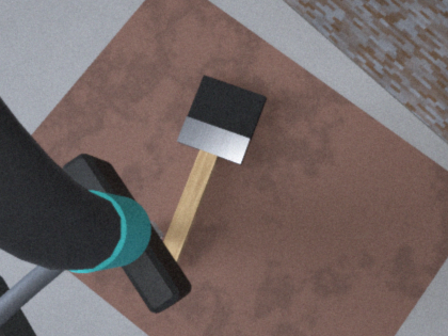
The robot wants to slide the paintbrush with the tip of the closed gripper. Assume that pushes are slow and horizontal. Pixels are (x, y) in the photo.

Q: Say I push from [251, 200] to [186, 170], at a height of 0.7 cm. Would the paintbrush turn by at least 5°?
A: Yes.
